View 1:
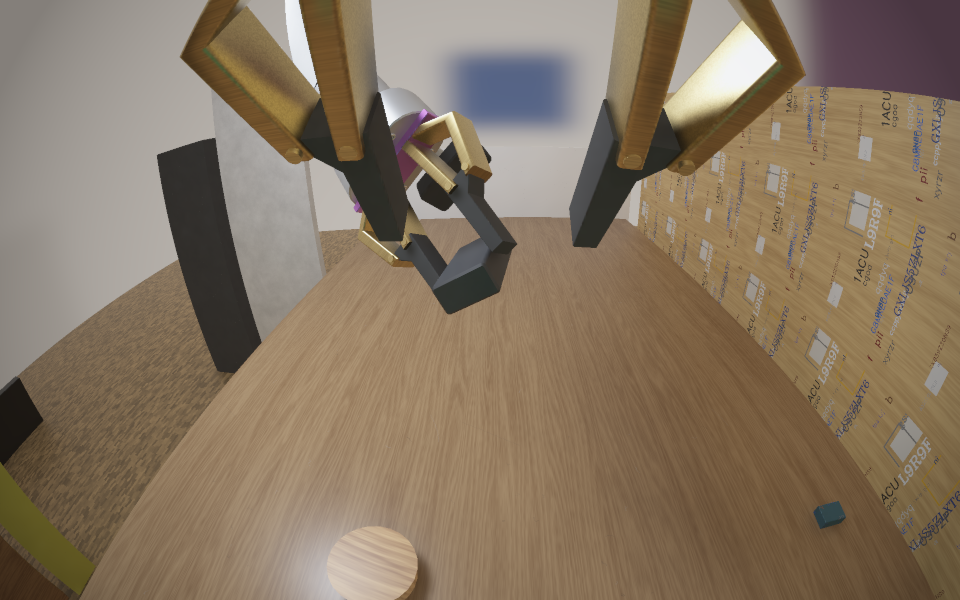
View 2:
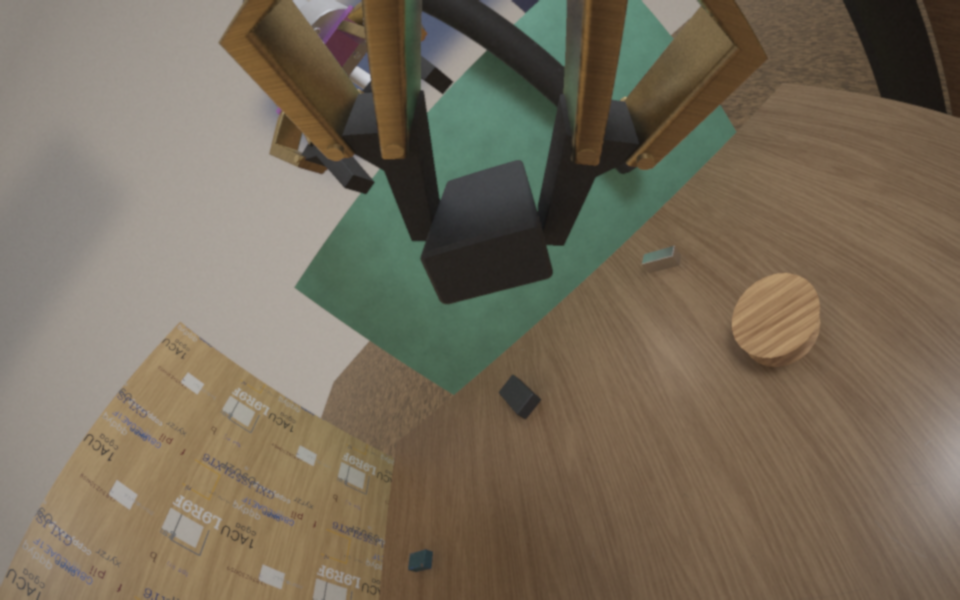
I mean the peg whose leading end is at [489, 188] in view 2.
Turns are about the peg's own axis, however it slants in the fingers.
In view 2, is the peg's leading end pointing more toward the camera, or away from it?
Away
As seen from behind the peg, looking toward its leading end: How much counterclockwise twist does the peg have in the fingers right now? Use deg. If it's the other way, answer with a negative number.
19
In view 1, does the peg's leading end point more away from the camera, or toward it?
Toward
